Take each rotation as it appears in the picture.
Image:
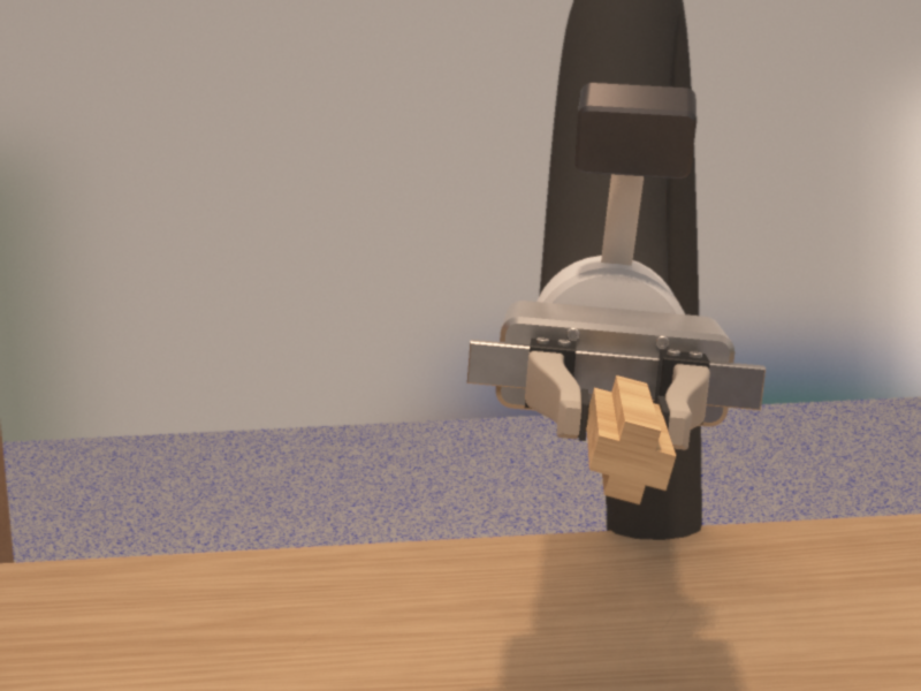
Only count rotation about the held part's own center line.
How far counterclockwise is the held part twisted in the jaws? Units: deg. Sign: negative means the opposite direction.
-10

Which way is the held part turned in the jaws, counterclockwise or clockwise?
clockwise
